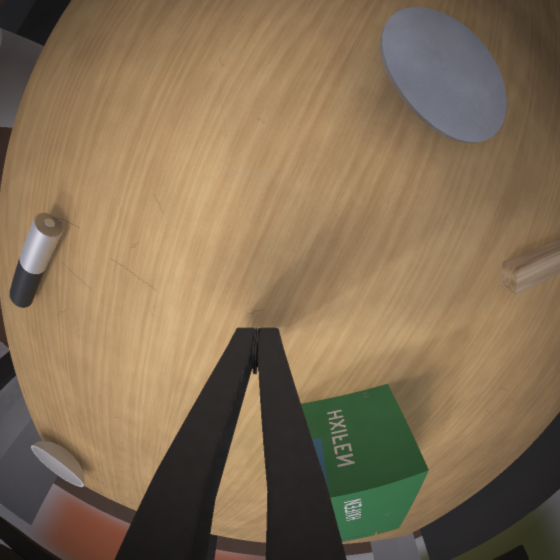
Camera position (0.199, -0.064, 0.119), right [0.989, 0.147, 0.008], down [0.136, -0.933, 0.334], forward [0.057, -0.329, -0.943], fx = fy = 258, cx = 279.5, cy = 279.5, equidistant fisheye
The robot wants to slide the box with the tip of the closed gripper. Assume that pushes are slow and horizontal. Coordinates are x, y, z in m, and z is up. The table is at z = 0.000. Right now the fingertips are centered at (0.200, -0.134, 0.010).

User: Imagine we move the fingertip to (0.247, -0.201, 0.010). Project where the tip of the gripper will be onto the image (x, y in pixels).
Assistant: (318, 427)

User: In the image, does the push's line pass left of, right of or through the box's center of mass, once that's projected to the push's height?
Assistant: Through it

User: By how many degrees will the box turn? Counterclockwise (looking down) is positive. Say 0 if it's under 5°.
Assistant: 0

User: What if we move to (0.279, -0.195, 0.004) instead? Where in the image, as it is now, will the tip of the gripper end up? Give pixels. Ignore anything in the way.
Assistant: (363, 416)
